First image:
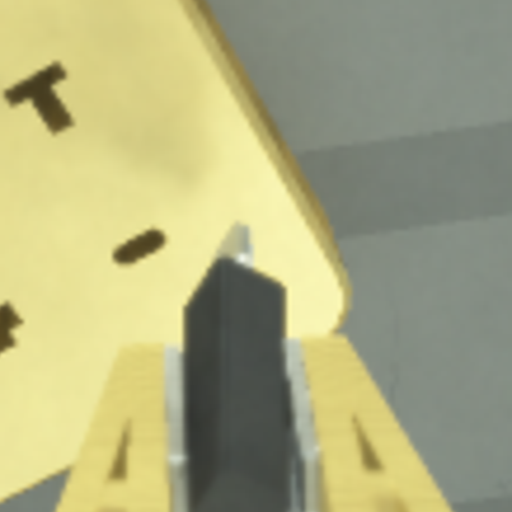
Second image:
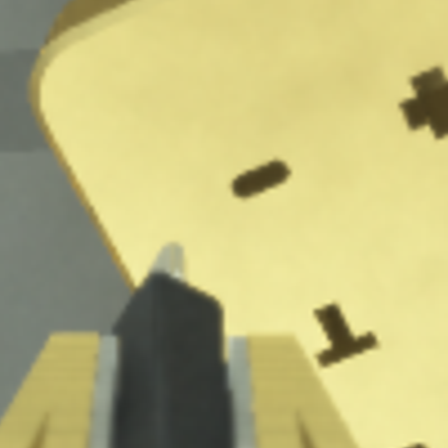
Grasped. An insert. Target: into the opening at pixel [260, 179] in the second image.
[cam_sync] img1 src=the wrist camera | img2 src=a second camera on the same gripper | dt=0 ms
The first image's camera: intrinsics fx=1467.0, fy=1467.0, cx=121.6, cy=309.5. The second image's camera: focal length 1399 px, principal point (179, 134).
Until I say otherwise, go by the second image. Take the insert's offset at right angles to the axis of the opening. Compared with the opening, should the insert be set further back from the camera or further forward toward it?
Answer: Further forward
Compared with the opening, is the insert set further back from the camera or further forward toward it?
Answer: Further back
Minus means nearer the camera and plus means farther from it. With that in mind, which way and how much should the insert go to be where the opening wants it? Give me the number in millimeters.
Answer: -6 mm
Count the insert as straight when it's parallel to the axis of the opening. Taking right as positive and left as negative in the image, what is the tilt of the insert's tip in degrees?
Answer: -5°
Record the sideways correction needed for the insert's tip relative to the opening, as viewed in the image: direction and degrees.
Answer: Right, 5°
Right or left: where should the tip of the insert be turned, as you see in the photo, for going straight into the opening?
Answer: right
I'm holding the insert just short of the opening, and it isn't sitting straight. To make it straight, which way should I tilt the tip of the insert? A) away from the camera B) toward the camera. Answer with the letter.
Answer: B
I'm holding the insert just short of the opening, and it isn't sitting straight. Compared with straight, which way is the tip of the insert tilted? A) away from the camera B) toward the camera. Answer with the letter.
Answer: A
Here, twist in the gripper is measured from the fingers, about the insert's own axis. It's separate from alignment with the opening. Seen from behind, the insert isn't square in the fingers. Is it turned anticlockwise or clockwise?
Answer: clockwise
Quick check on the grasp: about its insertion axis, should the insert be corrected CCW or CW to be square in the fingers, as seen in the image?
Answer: CCW
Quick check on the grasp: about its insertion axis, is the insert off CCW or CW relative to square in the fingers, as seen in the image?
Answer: CW
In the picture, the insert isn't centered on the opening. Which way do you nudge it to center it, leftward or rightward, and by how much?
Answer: Rightward, 10 mm
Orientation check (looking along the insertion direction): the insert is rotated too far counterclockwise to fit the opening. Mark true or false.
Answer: True
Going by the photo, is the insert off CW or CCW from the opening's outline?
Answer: It's off 33° CCW.
